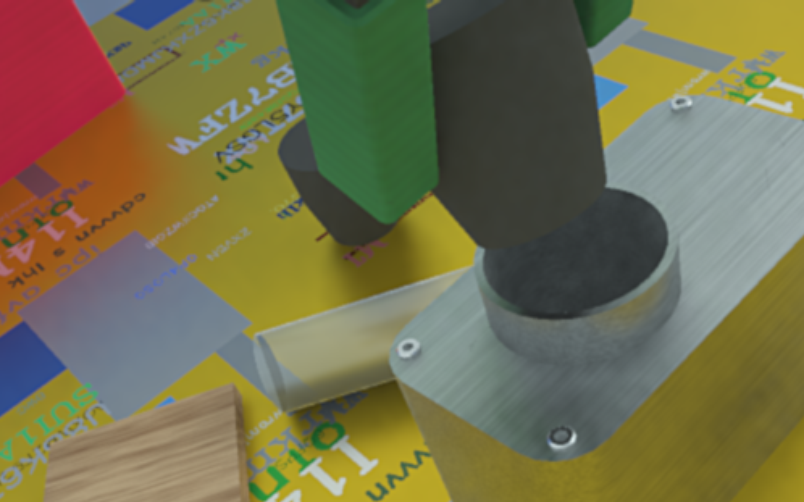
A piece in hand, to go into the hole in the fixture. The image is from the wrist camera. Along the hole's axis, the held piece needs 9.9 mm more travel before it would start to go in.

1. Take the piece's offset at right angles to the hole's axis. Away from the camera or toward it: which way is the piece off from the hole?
toward
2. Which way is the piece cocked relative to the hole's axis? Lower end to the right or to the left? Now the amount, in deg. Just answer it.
right, 12 degrees
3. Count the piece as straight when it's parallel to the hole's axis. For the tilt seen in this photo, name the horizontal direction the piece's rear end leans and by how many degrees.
Left, 12°
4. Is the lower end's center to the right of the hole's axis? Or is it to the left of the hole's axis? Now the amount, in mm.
left, 4.1 mm
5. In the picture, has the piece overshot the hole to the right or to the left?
It has overshot to the left.
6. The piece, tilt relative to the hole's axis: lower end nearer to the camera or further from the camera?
nearer
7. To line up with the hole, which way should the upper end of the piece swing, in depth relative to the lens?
Toward the lens
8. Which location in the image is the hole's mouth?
(573, 246)
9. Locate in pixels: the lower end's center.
(538, 208)
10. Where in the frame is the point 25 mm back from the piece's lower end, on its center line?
(466, 45)
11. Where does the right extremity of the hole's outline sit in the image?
(666, 224)
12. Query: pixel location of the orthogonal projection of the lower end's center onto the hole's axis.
(564, 195)
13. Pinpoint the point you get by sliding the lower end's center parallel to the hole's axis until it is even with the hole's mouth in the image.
(549, 258)
